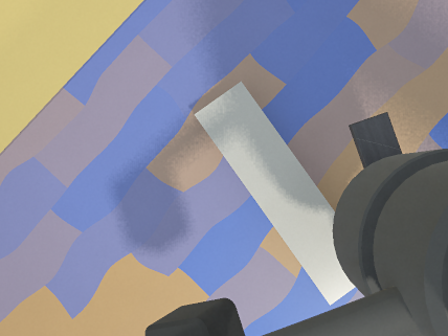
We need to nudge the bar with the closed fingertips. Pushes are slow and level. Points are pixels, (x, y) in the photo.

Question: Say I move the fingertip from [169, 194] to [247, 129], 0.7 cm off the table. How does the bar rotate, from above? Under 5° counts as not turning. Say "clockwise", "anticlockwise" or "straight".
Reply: clockwise
